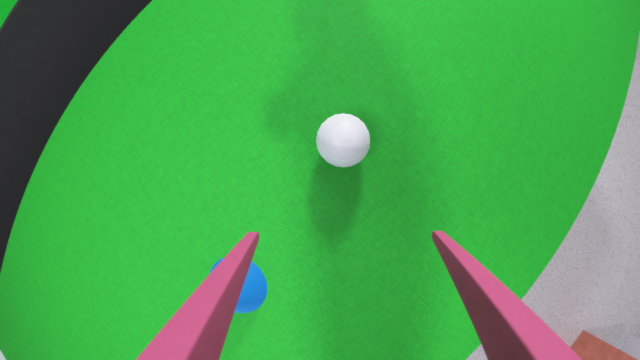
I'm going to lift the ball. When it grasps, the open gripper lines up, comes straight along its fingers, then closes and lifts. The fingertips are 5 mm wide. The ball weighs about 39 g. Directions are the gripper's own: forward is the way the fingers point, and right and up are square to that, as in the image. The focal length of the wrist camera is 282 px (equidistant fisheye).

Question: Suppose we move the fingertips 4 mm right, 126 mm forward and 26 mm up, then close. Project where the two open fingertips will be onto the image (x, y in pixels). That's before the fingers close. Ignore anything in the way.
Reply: [292, 141] and [393, 141]

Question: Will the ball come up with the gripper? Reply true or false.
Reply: true
